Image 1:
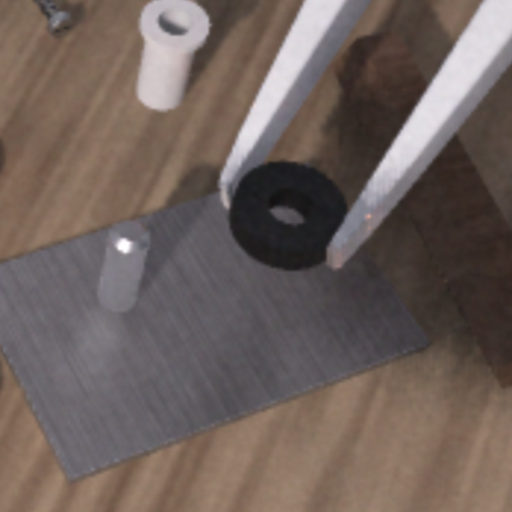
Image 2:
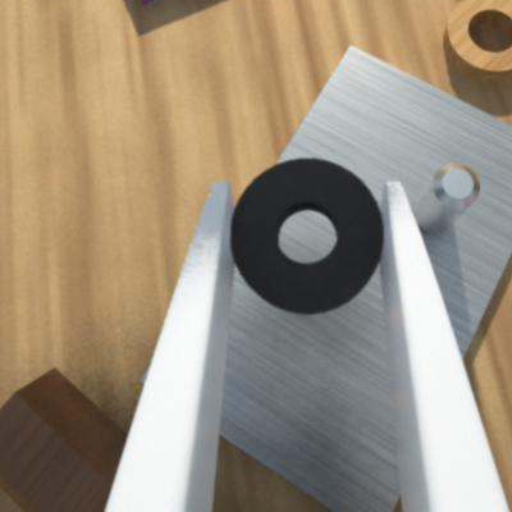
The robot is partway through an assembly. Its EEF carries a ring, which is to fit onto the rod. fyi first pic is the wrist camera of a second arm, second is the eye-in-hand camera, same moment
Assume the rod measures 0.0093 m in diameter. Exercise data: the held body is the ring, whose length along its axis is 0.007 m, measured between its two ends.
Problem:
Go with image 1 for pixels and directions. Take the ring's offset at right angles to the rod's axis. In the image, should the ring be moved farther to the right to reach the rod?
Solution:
No

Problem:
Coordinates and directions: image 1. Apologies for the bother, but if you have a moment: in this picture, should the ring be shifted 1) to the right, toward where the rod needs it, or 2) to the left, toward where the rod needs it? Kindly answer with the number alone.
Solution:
2
